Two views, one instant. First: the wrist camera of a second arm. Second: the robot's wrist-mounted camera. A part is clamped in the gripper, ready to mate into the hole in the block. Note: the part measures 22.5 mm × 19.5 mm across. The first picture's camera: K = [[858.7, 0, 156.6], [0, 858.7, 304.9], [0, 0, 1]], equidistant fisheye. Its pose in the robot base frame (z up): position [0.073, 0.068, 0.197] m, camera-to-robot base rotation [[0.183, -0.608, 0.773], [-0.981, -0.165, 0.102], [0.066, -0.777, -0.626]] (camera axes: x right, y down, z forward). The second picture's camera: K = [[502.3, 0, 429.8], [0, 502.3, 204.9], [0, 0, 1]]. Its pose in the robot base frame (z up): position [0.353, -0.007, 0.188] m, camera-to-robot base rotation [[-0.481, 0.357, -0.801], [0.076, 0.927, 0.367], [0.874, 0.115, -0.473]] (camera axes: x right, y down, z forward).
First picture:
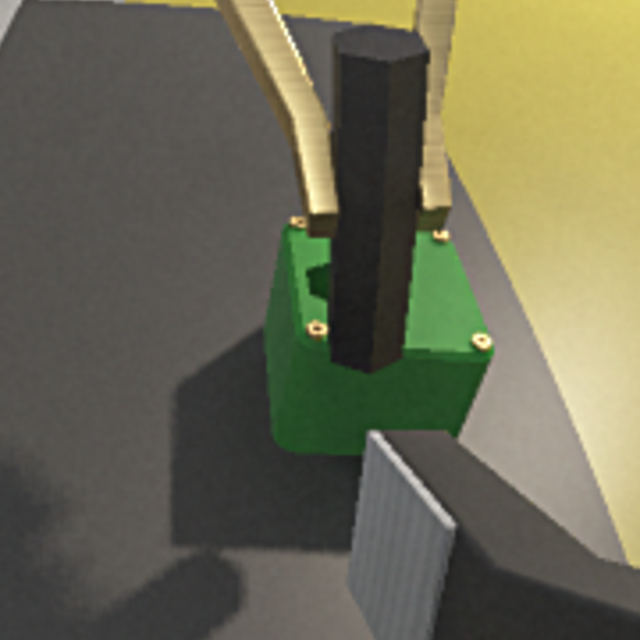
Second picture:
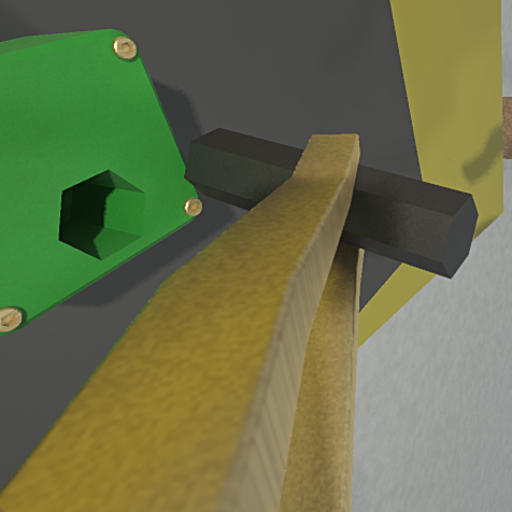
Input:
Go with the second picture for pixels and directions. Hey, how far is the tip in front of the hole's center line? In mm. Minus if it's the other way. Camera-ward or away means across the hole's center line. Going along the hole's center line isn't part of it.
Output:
-27
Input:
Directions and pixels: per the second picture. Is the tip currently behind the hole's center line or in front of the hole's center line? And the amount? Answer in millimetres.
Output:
behind, 27 mm
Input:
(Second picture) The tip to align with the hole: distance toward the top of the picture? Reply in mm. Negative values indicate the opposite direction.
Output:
-20
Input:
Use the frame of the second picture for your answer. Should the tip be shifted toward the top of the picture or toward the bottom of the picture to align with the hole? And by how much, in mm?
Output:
down, 20 mm
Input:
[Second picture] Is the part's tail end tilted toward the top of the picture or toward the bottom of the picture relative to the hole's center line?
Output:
down
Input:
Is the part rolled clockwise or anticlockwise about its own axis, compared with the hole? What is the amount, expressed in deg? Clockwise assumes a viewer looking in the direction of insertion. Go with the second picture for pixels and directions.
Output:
0°
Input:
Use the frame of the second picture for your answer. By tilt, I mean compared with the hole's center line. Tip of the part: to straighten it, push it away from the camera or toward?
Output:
Away
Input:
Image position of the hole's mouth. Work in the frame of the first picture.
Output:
(342, 284)
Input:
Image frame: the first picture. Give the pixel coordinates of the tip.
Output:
(364, 346)
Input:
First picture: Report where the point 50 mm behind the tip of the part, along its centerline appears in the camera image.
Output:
(374, 188)
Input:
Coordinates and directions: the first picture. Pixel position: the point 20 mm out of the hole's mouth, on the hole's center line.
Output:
(355, 230)
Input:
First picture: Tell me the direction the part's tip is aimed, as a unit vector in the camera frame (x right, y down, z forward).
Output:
[0.10, 0.77, 0.63]
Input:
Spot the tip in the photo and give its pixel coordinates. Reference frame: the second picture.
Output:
(212, 162)
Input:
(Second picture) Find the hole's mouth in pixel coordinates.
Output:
(105, 215)
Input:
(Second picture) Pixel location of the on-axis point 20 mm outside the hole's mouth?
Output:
(149, 224)
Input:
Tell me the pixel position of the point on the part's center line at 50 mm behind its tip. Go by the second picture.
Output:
(341, 200)
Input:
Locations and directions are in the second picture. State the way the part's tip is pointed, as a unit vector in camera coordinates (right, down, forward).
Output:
[-0.89, -0.25, 0.38]
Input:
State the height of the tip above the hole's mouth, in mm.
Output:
5 mm
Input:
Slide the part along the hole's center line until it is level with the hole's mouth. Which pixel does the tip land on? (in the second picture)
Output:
(202, 161)
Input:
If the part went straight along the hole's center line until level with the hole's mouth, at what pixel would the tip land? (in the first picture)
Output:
(360, 359)
